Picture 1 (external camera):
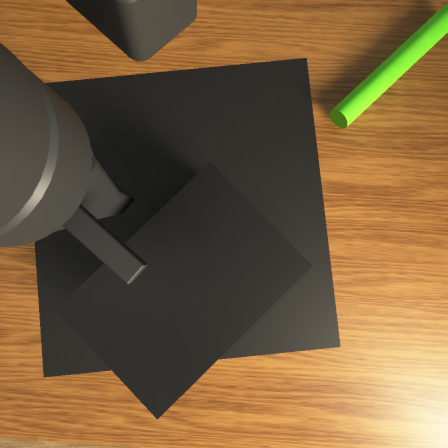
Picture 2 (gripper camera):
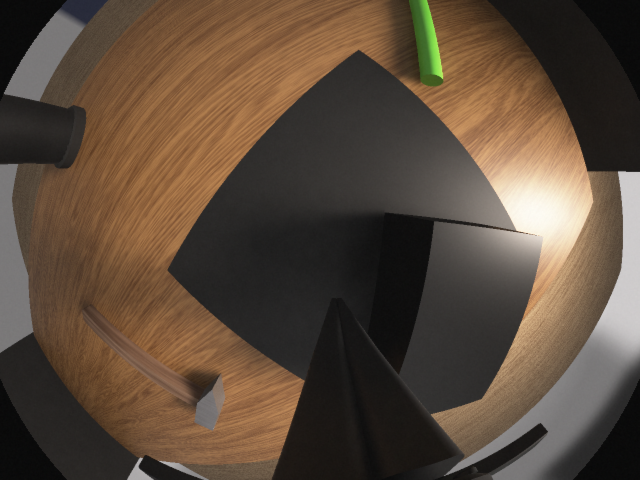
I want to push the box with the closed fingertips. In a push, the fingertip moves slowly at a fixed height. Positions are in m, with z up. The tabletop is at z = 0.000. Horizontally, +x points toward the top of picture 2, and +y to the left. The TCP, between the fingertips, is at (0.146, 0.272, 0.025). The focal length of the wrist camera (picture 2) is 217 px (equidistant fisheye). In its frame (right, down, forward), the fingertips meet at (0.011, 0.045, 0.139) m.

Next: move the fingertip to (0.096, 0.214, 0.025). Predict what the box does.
It slides, and turns counterclockwise by about 30° (seen from above).

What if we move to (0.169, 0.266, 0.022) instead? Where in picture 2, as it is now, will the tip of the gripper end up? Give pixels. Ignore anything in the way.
(346, 272)

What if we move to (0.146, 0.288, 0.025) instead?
(312, 307)
